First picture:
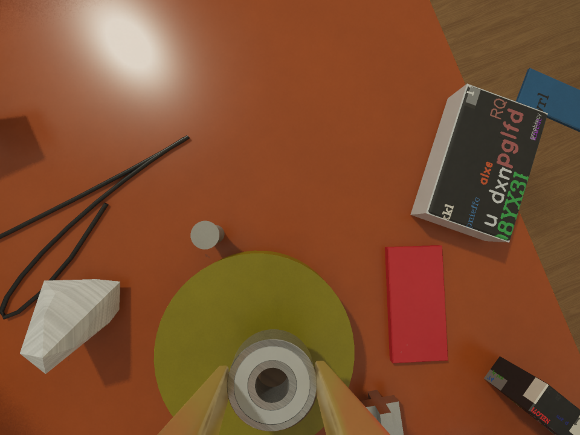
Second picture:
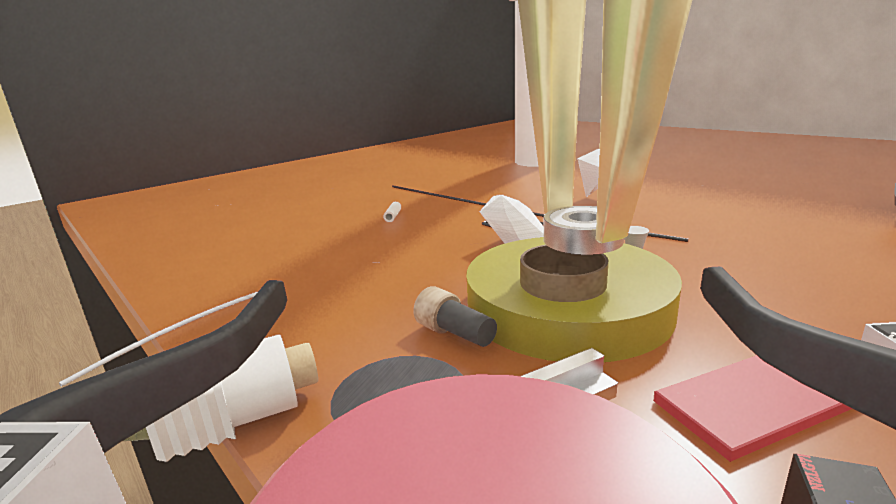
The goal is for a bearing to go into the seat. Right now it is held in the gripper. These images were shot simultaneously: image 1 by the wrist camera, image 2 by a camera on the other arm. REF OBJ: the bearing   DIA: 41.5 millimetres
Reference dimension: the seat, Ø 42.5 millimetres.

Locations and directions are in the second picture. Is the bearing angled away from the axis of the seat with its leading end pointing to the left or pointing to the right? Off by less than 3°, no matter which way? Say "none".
none
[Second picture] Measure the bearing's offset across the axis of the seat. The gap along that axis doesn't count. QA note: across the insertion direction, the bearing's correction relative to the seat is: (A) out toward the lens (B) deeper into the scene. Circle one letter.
A
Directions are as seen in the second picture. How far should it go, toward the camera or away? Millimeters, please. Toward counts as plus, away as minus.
+8 mm
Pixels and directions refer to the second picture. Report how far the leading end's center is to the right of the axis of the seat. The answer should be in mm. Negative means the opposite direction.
10
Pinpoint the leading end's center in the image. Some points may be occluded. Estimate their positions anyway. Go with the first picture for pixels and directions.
(272, 370)
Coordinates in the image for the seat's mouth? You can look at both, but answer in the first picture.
(275, 386)
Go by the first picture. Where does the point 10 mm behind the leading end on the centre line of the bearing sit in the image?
(272, 381)
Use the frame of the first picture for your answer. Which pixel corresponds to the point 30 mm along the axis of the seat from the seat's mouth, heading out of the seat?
(274, 426)
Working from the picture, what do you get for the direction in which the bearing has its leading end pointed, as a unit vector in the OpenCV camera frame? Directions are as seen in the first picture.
[-0.04, 0.04, 1.00]
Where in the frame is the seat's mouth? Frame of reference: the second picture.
(563, 258)
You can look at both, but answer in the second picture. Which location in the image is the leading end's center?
(582, 240)
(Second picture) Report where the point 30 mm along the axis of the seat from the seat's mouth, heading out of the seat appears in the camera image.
(565, 204)
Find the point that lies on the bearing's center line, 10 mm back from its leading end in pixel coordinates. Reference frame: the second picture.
(583, 222)
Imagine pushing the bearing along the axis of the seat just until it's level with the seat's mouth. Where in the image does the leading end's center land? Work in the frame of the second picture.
(582, 253)
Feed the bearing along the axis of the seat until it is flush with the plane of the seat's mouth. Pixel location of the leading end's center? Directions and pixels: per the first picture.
(273, 363)
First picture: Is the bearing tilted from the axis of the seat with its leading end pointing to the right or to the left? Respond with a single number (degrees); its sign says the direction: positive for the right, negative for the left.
0
